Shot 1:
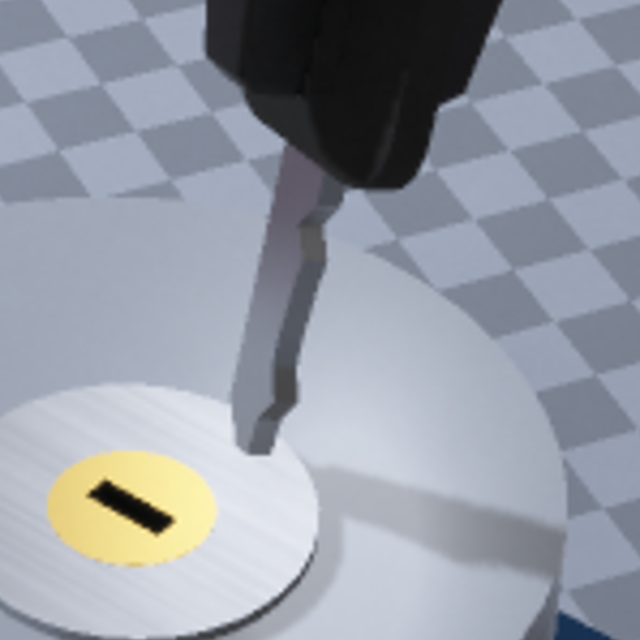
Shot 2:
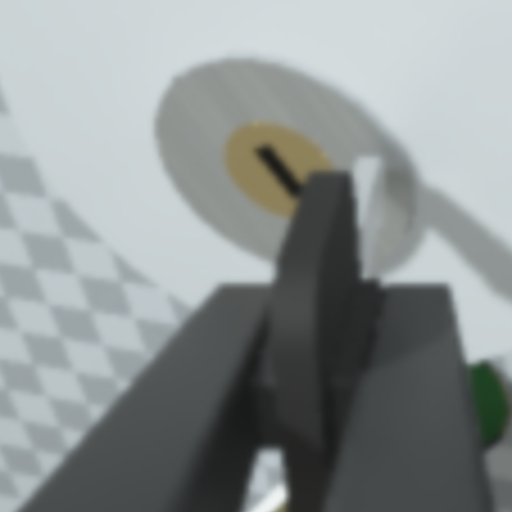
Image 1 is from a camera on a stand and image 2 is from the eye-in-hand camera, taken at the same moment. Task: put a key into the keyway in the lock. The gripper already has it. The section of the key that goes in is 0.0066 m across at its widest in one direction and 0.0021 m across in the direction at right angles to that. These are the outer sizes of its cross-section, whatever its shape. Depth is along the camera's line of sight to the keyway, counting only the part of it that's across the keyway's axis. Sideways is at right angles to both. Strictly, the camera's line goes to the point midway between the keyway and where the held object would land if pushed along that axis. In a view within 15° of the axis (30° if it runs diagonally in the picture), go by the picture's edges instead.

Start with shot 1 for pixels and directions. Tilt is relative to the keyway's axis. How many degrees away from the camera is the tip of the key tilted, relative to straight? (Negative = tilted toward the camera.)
-22°

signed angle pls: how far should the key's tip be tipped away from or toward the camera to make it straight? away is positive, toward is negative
+22°

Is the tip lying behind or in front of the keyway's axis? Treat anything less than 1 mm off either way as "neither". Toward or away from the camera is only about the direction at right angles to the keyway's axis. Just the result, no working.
behind

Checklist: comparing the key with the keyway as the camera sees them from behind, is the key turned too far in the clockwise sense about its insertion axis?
Yes

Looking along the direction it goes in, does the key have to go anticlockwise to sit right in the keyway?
Yes

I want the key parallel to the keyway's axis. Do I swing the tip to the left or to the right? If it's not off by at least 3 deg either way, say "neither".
right

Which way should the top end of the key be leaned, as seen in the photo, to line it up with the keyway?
Left
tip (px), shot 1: (253, 449)
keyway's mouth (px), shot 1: (131, 508)
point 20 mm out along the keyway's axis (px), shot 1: (141, 300)
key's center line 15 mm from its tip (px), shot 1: (294, 262)
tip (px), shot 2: (374, 176)
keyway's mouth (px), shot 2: (281, 171)
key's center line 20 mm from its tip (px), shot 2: (349, 266)
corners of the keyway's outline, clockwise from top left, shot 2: (252, 149), (269, 143), (310, 194), (293, 199)
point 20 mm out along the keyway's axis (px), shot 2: (191, 304)
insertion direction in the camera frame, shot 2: [0.29, -0.64, 0.72]
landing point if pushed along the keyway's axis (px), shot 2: (377, 171)
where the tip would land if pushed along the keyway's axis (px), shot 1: (252, 457)

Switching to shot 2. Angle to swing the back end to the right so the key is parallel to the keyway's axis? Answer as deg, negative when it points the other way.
-6

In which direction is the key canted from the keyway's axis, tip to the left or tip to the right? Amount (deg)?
6 deg left
